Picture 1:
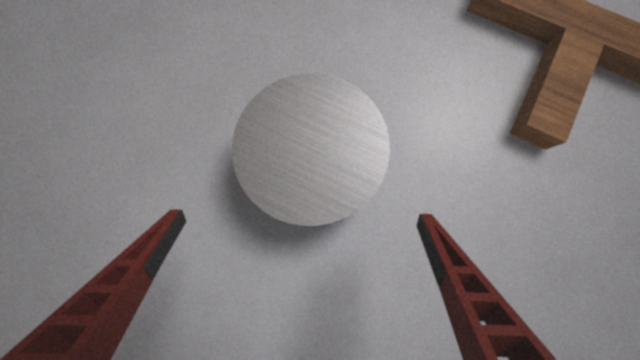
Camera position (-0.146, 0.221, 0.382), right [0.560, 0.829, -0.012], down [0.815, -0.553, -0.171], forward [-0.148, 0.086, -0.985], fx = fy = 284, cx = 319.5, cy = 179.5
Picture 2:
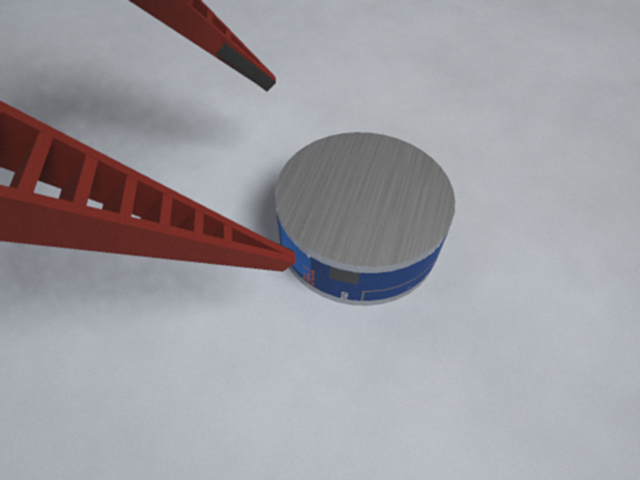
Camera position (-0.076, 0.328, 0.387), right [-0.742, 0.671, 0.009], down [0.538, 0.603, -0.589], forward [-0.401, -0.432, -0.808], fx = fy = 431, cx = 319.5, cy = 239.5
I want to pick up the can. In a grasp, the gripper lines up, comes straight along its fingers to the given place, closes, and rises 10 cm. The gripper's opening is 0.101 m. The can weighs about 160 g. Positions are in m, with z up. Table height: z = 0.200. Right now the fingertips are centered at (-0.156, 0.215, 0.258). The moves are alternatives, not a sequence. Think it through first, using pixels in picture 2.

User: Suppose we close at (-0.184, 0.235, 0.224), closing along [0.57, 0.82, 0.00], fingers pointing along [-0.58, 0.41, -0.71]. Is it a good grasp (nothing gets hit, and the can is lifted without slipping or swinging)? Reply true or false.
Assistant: Open fingertips: (336, 136) and (370, 292)
Their height above the table: 0.024 m
Way in: clear.
The fingers overlap it by 0.019 m from their tips.
Width at the pads: 0.084 m
Once gripped, the pads press on it head-on.
Weight: about 160 g
Center of mass: (361, 214)
The pads can hold that.
Answer: true

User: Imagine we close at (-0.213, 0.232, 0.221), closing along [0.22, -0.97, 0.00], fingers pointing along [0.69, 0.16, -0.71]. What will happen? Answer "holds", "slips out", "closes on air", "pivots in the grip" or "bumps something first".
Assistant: Open fingertips: (309, 140) and (476, 220)
Their height above the table: 0.021 m
Way in: clear.
The fingers overlap it by 0.020 m from their tips.
They meet a corner or a slope.
That's too steep for friction to hold.
Answer: slips out
